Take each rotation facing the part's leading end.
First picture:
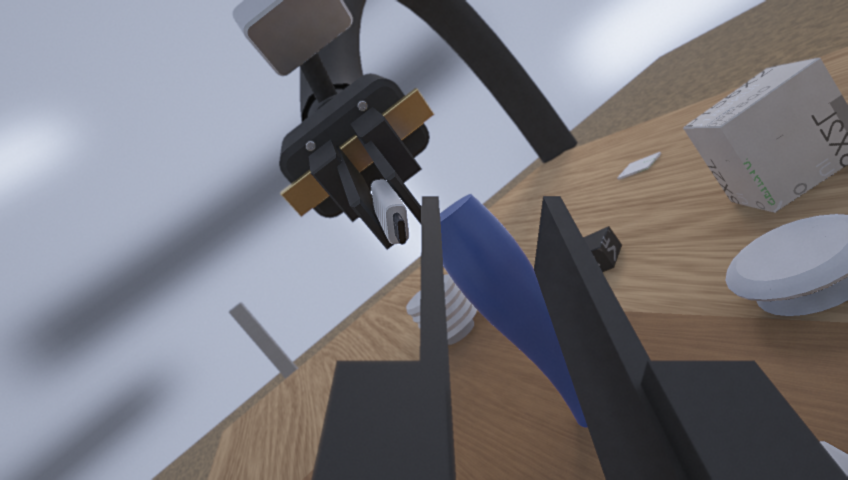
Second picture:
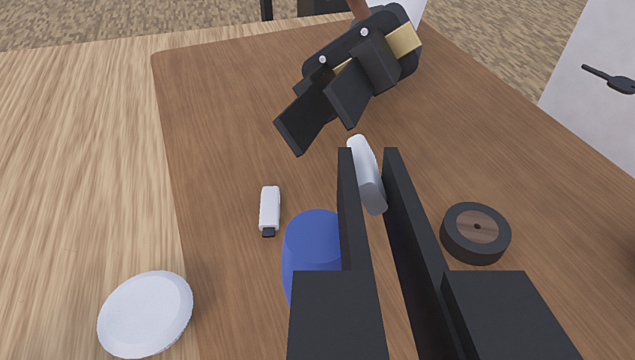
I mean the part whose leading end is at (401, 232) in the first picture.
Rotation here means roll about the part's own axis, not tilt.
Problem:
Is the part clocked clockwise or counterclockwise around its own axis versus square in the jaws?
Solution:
clockwise
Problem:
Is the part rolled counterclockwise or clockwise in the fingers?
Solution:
clockwise
